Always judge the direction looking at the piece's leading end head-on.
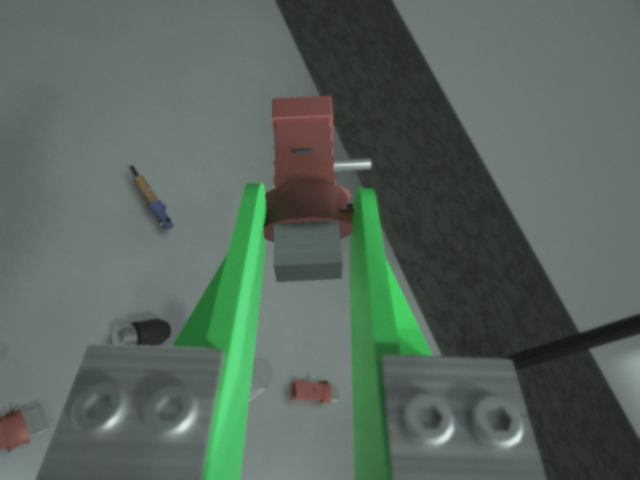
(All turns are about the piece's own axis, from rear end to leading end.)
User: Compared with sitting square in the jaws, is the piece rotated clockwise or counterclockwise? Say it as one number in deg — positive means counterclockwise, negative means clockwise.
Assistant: -3.9
